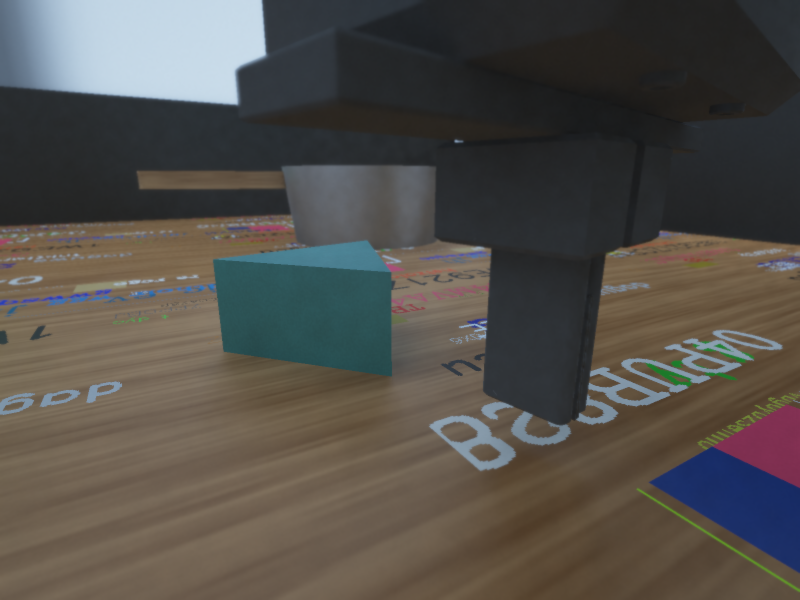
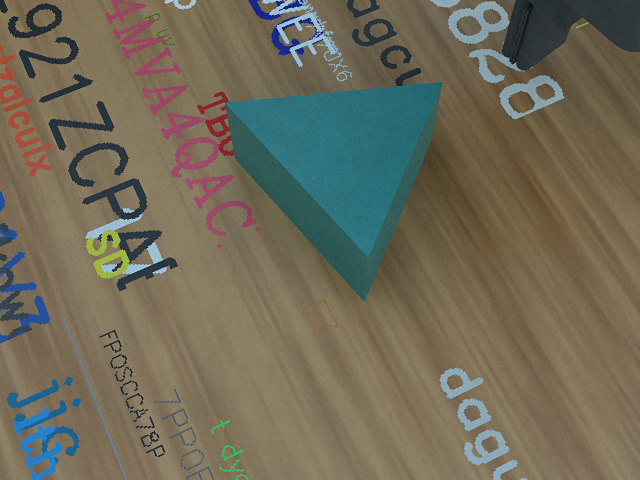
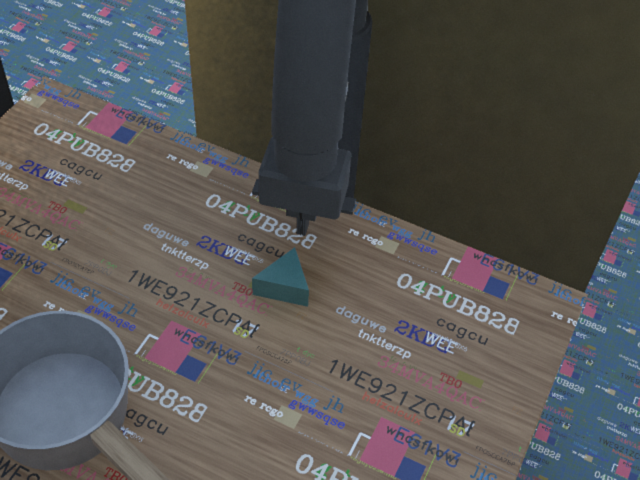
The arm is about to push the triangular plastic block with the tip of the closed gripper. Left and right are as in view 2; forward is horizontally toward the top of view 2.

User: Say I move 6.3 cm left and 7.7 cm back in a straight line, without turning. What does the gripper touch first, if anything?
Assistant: The triangular plastic block
